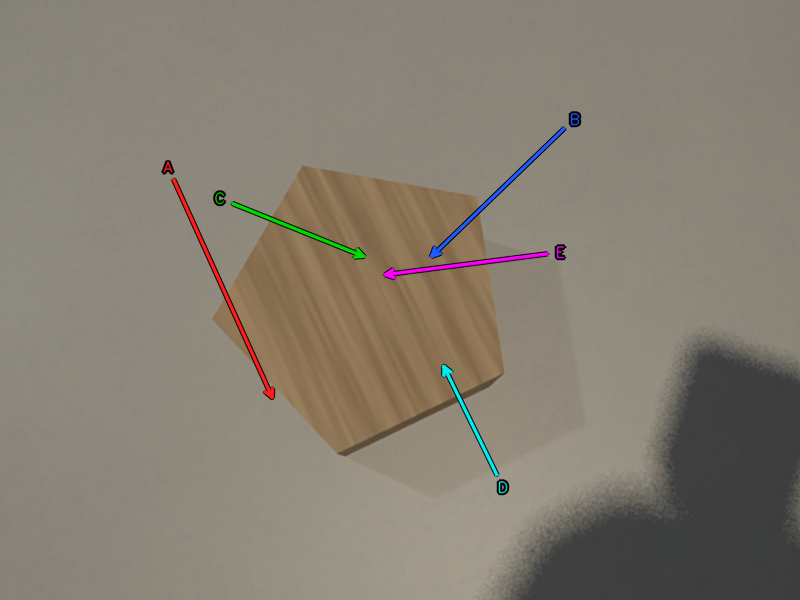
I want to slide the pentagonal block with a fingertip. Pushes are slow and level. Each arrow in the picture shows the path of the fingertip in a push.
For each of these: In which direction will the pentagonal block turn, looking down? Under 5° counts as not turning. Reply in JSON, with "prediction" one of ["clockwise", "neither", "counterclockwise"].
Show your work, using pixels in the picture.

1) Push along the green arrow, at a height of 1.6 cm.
Center of mass: (368, 312)
Path: (232, 203) to (363, 256)
Looking along the push, its line passes 1.5 cm left of the center of mass.
Pushing on the left turns it clockwise.
Answer: {"prediction": "clockwise"}
